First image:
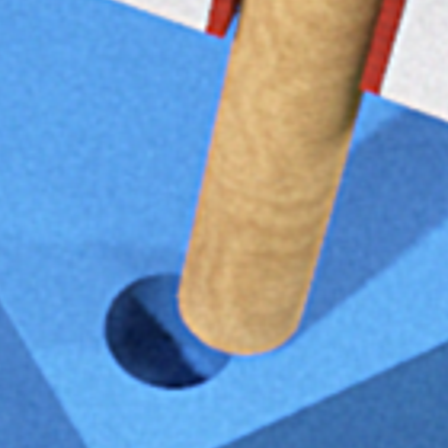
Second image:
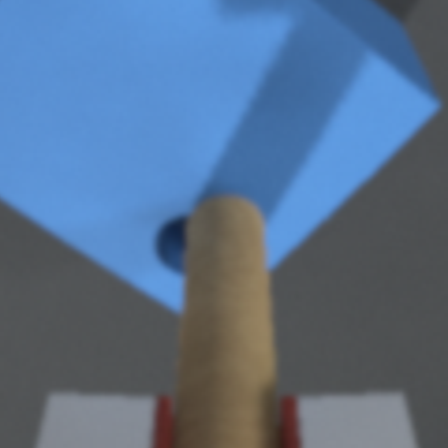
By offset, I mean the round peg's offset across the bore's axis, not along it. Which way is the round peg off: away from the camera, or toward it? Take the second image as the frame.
toward
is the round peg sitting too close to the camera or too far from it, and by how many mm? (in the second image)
too close to the camera, 6.1 mm
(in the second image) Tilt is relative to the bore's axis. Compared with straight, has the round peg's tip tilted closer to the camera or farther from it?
Farther from the camera.
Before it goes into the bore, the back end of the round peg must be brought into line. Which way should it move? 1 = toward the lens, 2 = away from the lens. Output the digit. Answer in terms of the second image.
2
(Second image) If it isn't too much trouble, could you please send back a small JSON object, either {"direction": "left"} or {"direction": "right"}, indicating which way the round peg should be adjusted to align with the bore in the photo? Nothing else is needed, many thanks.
{"direction": "left"}
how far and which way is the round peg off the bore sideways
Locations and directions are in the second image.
5.9 mm right
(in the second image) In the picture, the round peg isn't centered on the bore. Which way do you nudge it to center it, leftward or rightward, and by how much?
Leftward, 5.9 mm
